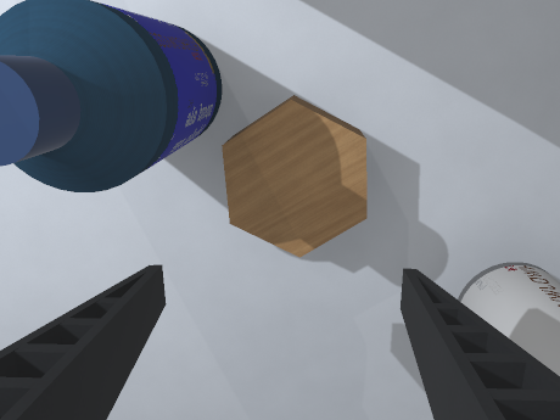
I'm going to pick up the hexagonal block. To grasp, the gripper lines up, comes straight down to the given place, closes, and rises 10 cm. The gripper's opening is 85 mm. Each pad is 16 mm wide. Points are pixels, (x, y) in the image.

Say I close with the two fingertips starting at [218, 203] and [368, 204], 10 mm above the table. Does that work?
Yes
